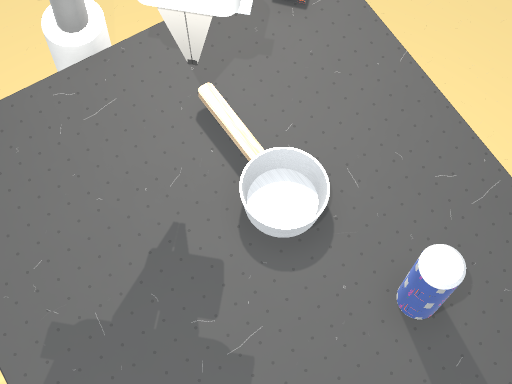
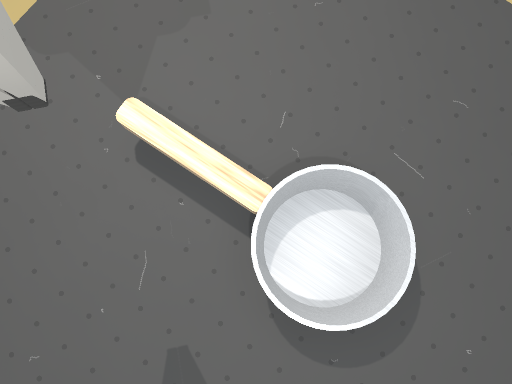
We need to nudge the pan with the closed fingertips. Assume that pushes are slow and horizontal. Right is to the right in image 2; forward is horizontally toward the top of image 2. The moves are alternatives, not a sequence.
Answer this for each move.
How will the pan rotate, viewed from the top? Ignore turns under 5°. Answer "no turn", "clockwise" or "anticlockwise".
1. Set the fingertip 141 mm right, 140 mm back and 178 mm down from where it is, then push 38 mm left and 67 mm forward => clockwise
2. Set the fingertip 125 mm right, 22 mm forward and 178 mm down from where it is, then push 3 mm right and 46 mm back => no turn
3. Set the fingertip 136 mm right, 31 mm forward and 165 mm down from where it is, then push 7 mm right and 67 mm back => clockwise
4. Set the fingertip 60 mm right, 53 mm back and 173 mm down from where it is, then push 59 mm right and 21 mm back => anticlockwise
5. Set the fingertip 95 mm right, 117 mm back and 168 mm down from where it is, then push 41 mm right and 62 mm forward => anticlockwise
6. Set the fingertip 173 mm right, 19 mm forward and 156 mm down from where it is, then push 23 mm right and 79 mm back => clockwise
